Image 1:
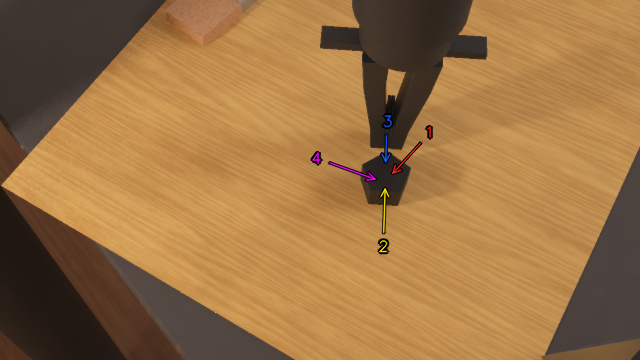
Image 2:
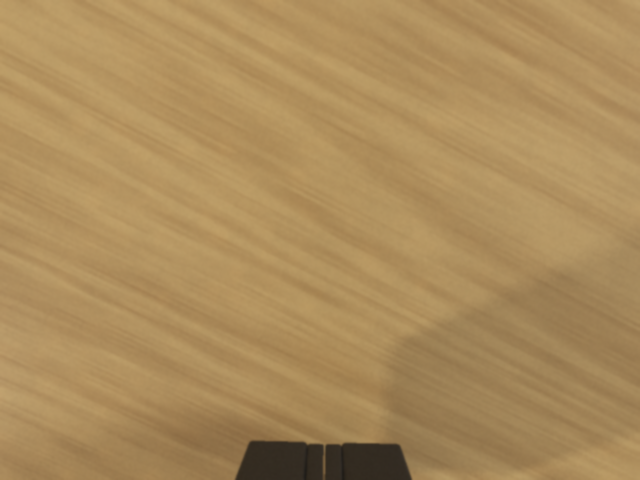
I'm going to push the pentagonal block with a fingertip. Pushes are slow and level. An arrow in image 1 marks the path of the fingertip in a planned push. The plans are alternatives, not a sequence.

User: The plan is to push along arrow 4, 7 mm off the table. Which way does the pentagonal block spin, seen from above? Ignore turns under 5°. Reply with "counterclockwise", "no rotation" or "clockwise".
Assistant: no rotation

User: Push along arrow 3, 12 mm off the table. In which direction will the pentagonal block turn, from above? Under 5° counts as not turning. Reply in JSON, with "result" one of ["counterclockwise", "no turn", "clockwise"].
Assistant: {"result": "no turn"}
